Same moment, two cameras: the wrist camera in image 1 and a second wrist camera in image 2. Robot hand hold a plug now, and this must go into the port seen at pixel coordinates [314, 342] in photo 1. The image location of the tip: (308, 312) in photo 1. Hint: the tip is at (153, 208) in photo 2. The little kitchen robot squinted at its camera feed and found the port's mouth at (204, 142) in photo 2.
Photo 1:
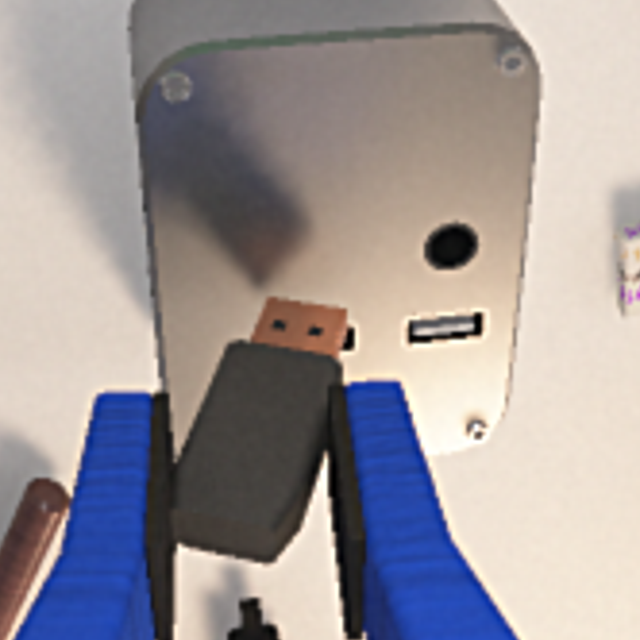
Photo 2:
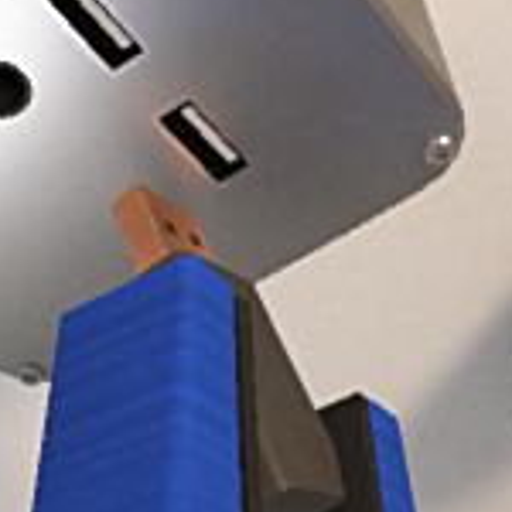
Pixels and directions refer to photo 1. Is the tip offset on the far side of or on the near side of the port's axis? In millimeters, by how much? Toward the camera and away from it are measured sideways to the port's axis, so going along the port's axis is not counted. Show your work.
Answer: Photo 1: tip at (308, 312), port at (314, 342)
Photo 2: tip at (153, 208), port at (204, 142)
Let g be the gap along the axis, d the offset away from photo 1's camera, and s the offset to the right in photo 1
s ≈ 0.2 mm
In photo 1 it looks -4.4 mm out along the axis: 0.63 g + 0.78 d = -4.4
In photo 2 it looks 8.0 mm out along the axis: 0.59 g - 0.6 d - 0.54 s = 8.0
Solving: g = 4.4 mm, d = -9.2 mm
Answer: near side, 9.2 mm
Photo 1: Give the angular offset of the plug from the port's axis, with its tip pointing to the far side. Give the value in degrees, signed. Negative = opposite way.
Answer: -3
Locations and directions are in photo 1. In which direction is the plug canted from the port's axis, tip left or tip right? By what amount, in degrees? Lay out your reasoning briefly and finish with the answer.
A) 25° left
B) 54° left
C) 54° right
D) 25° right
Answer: Tip at (308, 312)
30 mm back along its center line: (249, 468)
If it were straight, that would be at (344, 451)
The difference has a component of 97.4 px left
At about 7.8 px/mm, that's 97.4 / 7.8 = 12.5 mm
Its tail end leans asin(12.5 / 30) = 25° that way, so its tip points right
Answer: D
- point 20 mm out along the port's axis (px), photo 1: (337, 428)
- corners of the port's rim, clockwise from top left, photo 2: (157, 118), (188, 99), (250, 164), (218, 183)
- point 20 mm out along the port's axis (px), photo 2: (205, 252)
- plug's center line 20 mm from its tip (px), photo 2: (211, 344)
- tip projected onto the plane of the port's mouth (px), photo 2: (154, 185)
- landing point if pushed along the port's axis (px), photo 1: (303, 295)
